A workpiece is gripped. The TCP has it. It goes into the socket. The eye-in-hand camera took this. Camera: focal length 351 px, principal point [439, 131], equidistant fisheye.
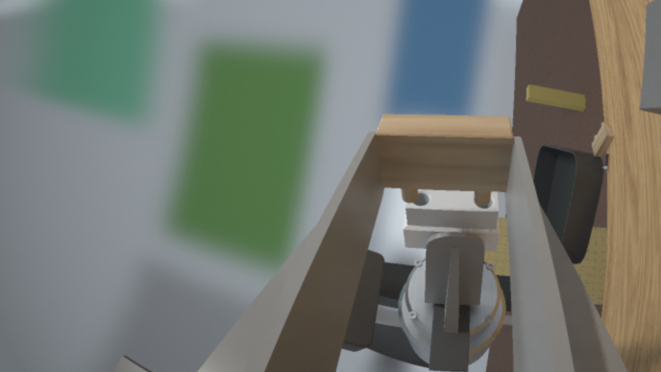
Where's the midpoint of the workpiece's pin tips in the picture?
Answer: [446, 200]

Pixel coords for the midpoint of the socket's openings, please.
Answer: [452, 199]

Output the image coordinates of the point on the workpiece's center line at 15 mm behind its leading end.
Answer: [445, 164]

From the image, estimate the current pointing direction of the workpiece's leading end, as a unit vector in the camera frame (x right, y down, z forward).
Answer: [0.02, 0.83, 0.55]

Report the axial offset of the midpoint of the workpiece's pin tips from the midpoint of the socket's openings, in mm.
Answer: 11.1

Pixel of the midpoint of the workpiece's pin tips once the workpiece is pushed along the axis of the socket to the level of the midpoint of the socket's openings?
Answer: [445, 221]

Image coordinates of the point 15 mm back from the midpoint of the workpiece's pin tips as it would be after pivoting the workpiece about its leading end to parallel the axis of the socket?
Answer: [446, 165]

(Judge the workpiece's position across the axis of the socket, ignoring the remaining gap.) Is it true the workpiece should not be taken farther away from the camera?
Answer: No

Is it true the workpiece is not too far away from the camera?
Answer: Yes

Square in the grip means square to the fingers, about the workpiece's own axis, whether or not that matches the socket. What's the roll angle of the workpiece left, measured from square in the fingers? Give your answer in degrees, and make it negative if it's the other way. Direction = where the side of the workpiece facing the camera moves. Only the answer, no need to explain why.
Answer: 0

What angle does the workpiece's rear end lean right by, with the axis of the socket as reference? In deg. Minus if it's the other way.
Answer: -1

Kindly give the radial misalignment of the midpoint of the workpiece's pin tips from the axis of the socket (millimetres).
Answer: 10.8
